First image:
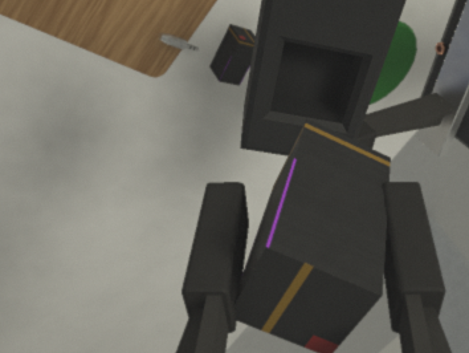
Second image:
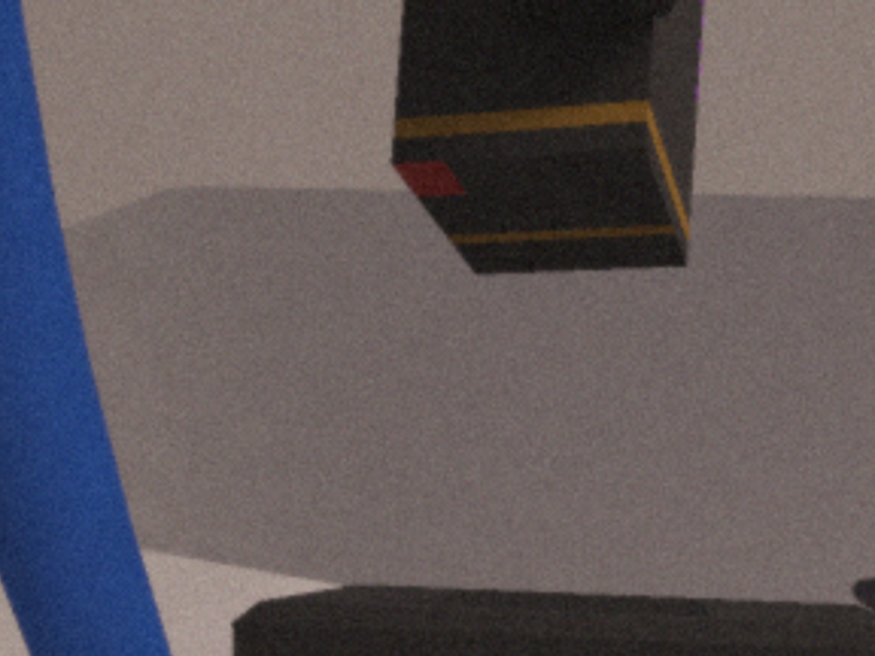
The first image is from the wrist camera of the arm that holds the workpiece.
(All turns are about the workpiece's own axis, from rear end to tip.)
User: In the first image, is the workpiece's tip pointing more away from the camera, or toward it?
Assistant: Away

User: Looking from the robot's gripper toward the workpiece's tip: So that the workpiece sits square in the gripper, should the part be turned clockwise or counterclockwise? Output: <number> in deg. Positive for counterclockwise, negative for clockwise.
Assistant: 24.0

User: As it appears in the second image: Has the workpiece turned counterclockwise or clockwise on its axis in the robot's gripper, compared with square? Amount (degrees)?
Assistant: Counterclockwise, 24.0°

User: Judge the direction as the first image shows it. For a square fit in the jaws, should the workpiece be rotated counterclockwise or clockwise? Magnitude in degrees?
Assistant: Counterclockwise, 24.0°
